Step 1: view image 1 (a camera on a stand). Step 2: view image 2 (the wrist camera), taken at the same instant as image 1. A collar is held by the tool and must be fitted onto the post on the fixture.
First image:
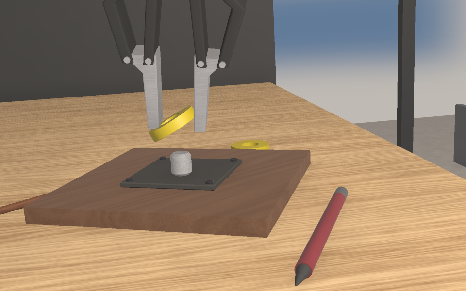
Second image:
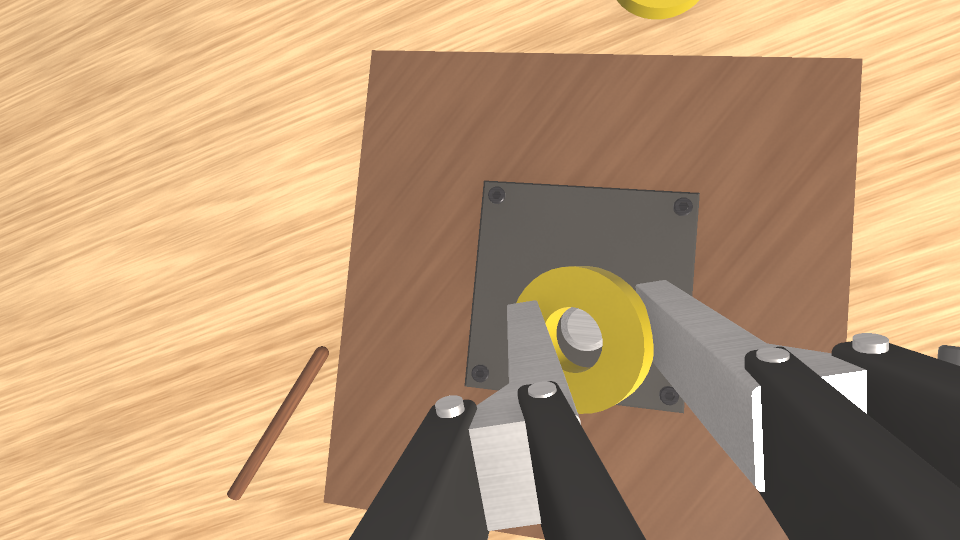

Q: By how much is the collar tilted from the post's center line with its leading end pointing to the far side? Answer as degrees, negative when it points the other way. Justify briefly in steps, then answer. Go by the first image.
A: If it were straight, the collar would be seen about 79° from end-on
It's seen about 84° from end-on
Its back end leans 84 - 79 = 5° to the far side, so its leading end points to the near side
So: -5

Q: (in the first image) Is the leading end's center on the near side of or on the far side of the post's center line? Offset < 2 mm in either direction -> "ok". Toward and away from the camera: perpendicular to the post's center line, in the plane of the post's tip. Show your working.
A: Leading end at (175, 127), post at (180, 152)
Gap along the axis ≈ 19.9 mm
Pushed straight on, it lands at (177, 153)
Its miss has a component of 0.4 px to the near side
Scale that way ≈ 0.3 px/mm
Offset = 0.4 / 0.3 = 1.3 mm
So: ok

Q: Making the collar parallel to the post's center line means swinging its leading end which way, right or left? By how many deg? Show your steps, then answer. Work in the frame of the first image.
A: Leading end at (175, 127)
10 mm back along its center line: (168, 116)
If it were straight, that would be at (174, 115)
The difference has a component of 6.3 px left
At about 1.33 px/mm, that's 6.3 / 1.33 = 4.7 mm
Its back end leans asin(4.7 / 10) = 28° that way, so its leading end points right
So: left, 28°

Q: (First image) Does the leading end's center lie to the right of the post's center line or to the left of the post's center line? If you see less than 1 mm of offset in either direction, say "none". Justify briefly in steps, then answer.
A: Leading end at (175, 127), post at (180, 152)
Gap along the axis ≈ 19.9 mm
Pushed straight on, it lands at (177, 153)
Its miss has a component of 2.8 px left
Scale that way ≈ 1.31 px/mm
Offset = 2.8 / 1.31 = 2.1 mm
So: left
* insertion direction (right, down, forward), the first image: [0.06, 0.97, 0.23]
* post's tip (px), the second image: (586, 325)
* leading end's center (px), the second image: (584, 335)
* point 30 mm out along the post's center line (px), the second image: (593, 331)
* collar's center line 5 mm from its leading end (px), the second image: (576, 338)
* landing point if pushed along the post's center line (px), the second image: (581, 331)
